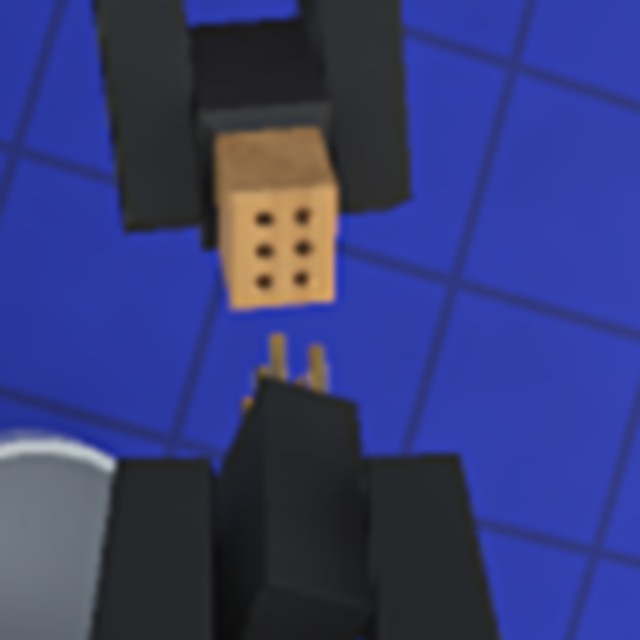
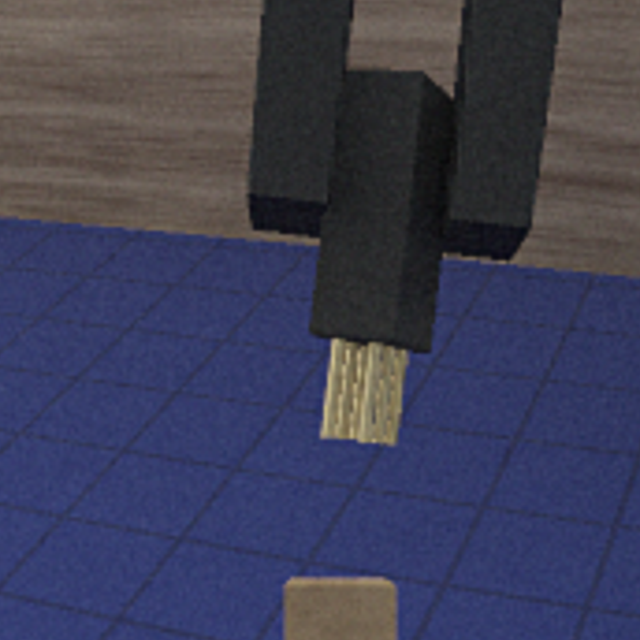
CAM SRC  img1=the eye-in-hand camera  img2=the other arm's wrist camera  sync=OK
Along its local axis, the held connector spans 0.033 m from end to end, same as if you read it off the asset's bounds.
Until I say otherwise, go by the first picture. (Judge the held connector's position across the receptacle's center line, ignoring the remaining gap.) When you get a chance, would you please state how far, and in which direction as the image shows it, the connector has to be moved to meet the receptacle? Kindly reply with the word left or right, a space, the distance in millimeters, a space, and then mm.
right 3 mm
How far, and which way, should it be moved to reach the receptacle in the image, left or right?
3 mm right
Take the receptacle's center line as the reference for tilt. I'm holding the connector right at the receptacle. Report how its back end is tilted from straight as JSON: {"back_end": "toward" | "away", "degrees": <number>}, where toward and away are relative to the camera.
{"back_end": "toward", "degrees": 7}
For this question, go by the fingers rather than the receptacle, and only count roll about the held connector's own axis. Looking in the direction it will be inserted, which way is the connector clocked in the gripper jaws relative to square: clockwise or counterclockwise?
Clockwise
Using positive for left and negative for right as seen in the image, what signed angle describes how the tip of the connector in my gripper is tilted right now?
-6°
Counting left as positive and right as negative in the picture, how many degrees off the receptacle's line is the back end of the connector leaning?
6°
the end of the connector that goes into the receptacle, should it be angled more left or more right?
left
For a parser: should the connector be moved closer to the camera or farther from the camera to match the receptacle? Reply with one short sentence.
It should be moved closer to the camera.
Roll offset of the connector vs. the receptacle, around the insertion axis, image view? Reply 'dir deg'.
cw 21
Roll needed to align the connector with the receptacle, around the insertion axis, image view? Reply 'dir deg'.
ccw 21
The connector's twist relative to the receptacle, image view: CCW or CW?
CW
